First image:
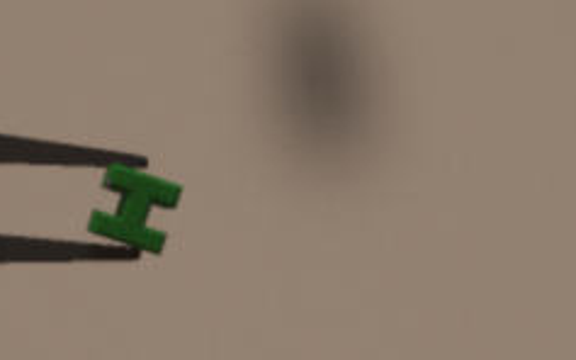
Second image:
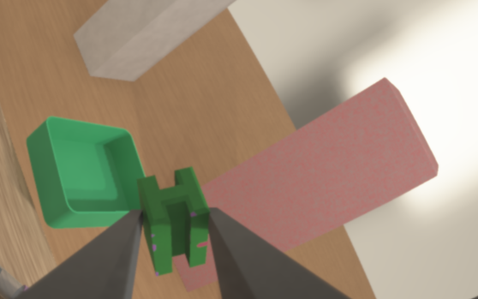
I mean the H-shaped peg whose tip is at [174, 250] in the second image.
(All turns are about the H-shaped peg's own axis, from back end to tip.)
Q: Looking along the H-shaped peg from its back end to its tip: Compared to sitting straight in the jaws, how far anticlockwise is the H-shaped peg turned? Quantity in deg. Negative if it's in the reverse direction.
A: 15
